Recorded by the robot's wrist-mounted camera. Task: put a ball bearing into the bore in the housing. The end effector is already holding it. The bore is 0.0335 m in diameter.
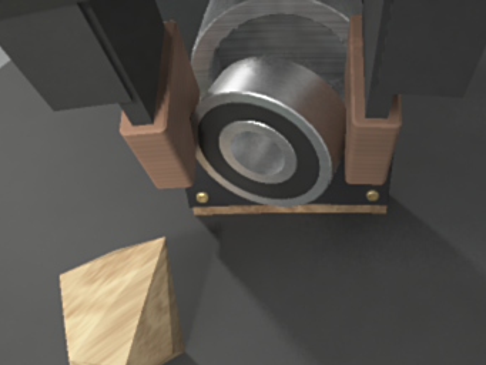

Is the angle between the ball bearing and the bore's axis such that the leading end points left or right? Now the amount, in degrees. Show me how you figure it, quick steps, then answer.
Leading end at [280, 116]
10 mm back along its center line: [262, 144]
If it were straight, that would be at [278, 143]
The difference has a component of 15.7 px left
At about 4.72 px/mm, that's 15.7 / 4.72 = 3.3 mm
Its back end leans asin(3.3 / 10) = 19° that way, so its leading end points right
Answer: Right, 19°

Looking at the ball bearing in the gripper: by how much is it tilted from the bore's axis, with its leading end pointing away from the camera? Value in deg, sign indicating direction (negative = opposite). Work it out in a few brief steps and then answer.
Leading end at [280, 116]
10 mm back along its center line: [262, 144]
If it were straight, that would be at [278, 143]
The difference has a component of 4.2 px away from the camera
At about 3.62 px/mm, that's 4.2 / 3.62 = 1.2 mm
Its back end leans asin(1.2 / 10) = 7° that way, so its leading end points towards the camera
Answer: -7

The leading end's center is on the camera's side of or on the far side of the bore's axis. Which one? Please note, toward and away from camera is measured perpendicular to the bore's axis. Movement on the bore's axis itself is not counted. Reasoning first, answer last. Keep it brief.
Leading end at [280, 116], bore at [281, 76]
Gap along the axis ≈ 13.6 mm
Pushed straight in, it lands at [282, 85]
Its miss has a component of 8.7 px away from the camera
Scale that way ≈ 3.43 px/mm
Offset = 8.7 / 3.43 = 2.5 mm
Answer: Far side
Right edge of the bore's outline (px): [352, 82]
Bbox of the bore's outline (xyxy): [211, 16, 352, 131]
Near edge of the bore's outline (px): [286, 16]
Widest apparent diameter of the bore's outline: 142 px
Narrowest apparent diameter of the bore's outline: 115 px
